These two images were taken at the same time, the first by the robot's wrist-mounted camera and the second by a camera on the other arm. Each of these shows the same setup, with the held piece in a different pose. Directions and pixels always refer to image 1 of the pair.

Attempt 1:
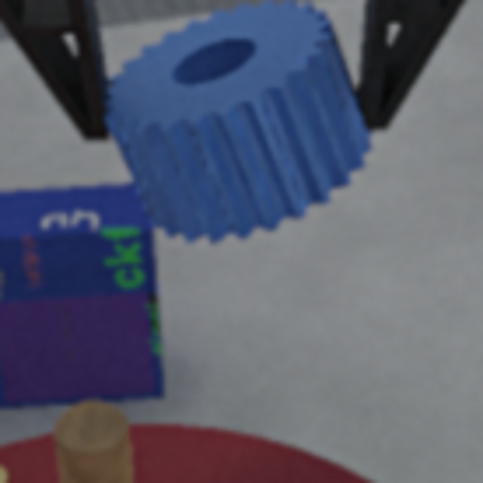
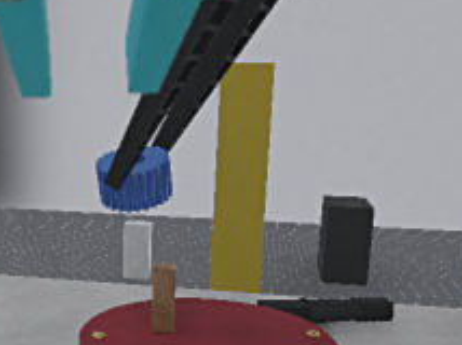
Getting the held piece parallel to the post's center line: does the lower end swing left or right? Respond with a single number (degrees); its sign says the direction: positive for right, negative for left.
-17.9
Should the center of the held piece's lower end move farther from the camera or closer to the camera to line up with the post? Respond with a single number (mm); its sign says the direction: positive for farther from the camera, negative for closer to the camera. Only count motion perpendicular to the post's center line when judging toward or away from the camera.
-19.1
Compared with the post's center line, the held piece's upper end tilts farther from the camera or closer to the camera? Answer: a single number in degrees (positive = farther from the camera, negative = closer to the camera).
+2.3
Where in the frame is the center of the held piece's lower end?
(258, 171)

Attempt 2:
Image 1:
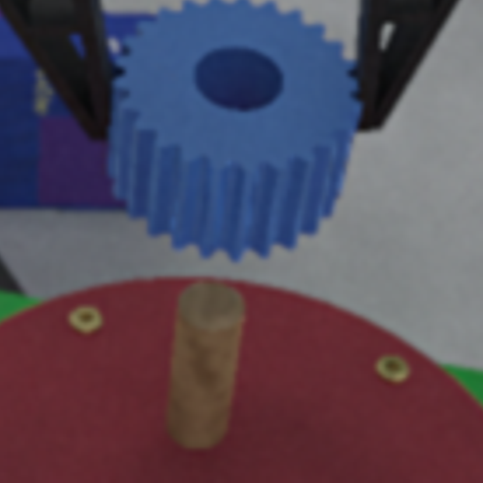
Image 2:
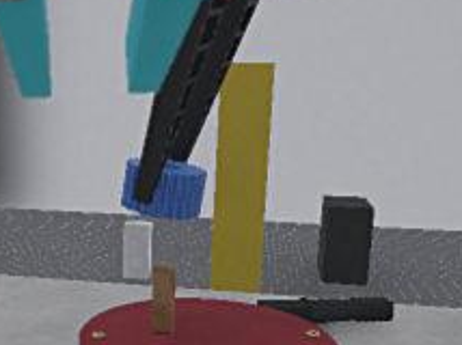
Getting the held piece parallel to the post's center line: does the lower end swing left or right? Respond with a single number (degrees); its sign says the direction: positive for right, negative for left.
+0.7
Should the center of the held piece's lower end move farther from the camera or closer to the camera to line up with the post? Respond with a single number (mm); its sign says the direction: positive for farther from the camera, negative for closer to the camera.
-2.4
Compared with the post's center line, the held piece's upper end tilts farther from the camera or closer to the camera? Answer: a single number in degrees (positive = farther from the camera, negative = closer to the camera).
-7.6
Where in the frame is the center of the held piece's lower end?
(225, 168)

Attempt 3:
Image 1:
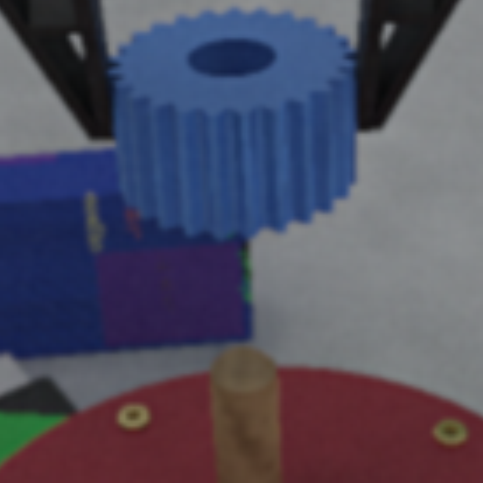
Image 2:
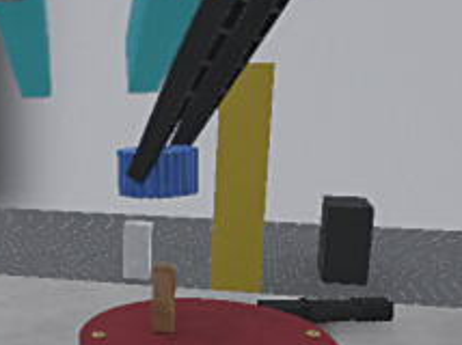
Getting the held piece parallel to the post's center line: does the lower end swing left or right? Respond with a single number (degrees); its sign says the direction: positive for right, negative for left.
-0.2
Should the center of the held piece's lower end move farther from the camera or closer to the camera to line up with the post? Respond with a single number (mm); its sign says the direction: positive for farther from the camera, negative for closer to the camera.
-3.6
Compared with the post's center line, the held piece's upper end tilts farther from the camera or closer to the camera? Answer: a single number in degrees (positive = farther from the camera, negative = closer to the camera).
+3.0
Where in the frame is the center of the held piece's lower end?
(238, 174)

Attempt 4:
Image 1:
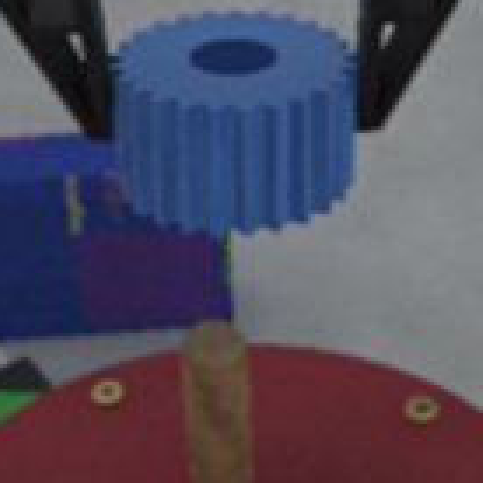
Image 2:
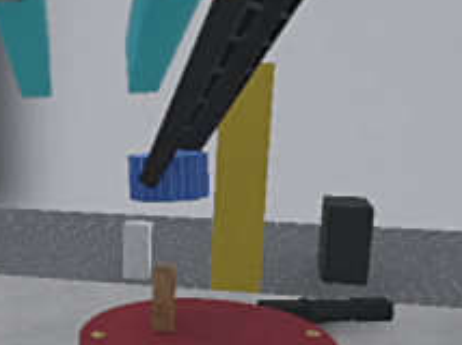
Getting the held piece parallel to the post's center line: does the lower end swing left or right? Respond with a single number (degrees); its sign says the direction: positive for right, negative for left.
+1.4
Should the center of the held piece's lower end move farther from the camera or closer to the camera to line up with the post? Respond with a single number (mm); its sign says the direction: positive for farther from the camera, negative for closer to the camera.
-0.4
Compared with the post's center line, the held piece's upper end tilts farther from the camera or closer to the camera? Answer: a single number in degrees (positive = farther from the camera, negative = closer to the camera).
+4.4
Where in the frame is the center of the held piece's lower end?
(235, 174)
